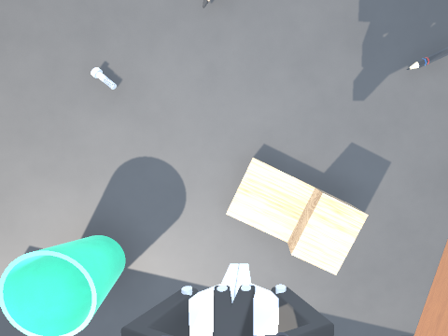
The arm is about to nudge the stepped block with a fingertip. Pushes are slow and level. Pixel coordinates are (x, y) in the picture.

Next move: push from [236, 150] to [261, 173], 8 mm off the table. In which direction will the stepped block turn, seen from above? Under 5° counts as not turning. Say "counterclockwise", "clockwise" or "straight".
straight
